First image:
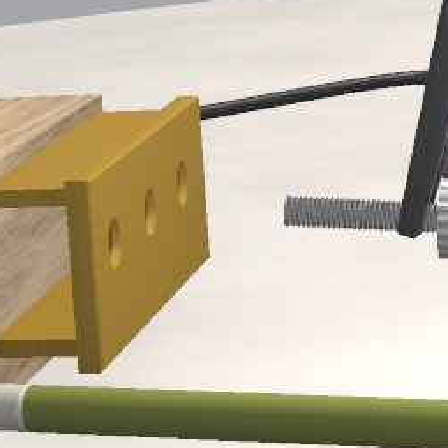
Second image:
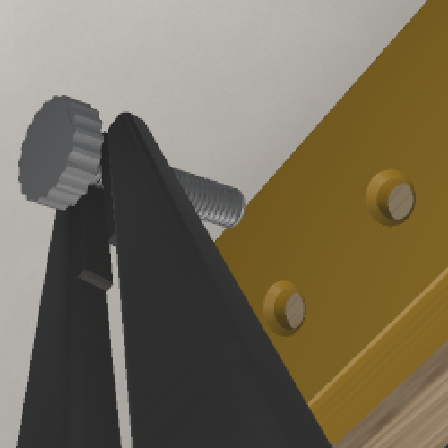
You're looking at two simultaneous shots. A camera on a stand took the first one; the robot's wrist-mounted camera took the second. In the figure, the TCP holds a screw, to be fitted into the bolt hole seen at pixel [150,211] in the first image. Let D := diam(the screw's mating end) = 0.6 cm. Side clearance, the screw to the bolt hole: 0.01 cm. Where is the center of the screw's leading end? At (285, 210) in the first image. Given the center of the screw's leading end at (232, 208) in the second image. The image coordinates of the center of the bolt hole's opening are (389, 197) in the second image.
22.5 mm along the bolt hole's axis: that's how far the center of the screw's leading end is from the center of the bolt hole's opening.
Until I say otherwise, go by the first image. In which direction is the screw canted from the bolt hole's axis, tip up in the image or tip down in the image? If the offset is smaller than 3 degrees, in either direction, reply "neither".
up
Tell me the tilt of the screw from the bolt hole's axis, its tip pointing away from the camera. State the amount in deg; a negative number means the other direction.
-3
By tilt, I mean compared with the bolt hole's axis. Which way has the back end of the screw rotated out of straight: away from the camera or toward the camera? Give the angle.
Away from the camera, 3°
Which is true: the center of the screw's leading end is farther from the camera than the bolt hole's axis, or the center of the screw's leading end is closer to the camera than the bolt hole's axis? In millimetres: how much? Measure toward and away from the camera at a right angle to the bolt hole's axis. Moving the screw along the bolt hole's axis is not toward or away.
farther, 13 mm
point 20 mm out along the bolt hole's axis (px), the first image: (258, 208)
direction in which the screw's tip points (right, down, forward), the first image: [-0.99, -0.03, 0.15]
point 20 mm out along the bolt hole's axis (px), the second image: (307, 167)
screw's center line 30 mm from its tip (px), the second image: (64, 153)
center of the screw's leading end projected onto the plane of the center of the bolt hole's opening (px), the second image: (327, 236)
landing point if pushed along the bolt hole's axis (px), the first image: (167, 214)
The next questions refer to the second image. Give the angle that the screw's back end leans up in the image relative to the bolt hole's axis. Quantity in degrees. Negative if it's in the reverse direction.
1
